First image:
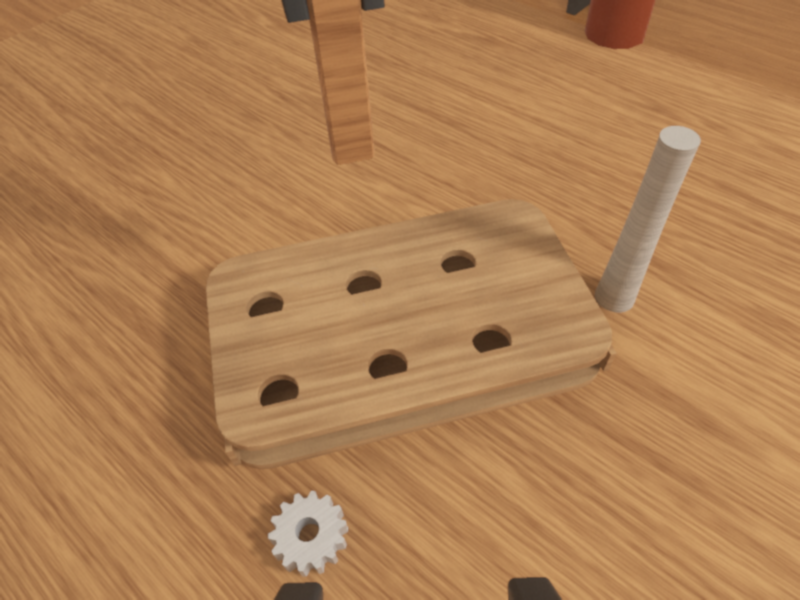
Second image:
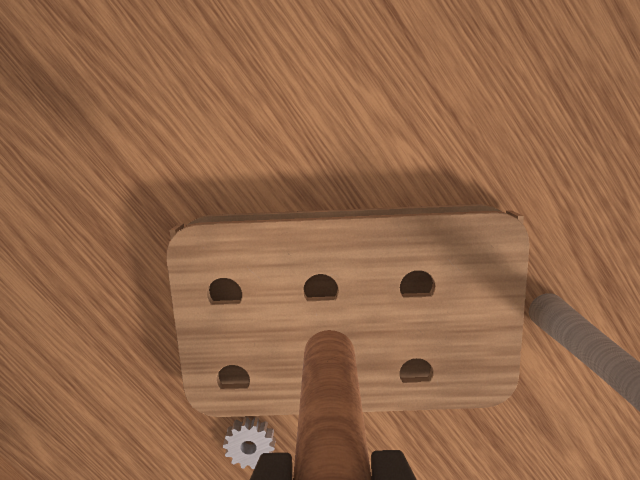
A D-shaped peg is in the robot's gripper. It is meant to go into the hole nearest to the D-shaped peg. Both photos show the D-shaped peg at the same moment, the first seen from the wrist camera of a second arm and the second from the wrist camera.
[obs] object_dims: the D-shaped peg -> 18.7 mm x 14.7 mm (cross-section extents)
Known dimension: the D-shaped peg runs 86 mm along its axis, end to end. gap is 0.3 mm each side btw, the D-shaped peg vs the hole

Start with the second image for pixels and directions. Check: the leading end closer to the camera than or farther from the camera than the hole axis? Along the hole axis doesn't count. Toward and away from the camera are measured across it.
Closer
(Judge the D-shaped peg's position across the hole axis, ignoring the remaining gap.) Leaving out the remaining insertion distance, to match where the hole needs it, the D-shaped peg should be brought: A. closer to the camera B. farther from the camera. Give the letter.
B
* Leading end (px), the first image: [353, 155]
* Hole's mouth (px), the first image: [363, 283]
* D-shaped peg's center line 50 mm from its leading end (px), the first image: [339, 46]
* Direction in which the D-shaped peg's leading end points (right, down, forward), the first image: [0.04, 0.61, 0.79]
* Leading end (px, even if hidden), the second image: [329, 352]
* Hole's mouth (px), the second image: [320, 290]
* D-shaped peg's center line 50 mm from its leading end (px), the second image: [331, 446]
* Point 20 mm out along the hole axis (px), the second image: [320, 305]
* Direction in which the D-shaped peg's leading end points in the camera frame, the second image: [0.01, -0.25, 0.97]
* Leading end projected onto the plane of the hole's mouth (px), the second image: [326, 280]
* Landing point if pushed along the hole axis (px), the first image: [367, 273]
